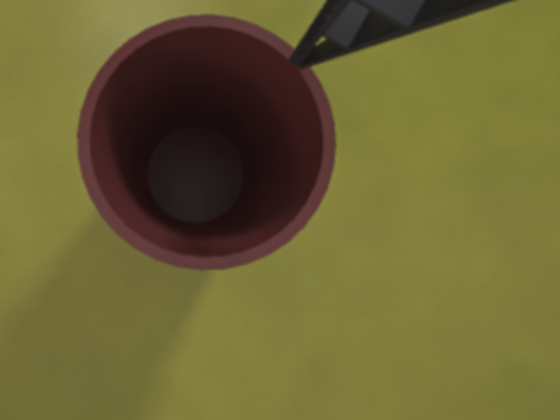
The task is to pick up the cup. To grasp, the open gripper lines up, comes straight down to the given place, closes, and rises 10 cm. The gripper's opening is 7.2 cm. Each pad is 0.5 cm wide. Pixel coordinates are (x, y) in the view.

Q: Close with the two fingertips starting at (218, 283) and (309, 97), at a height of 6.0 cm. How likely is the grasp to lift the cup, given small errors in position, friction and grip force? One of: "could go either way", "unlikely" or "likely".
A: could go either way
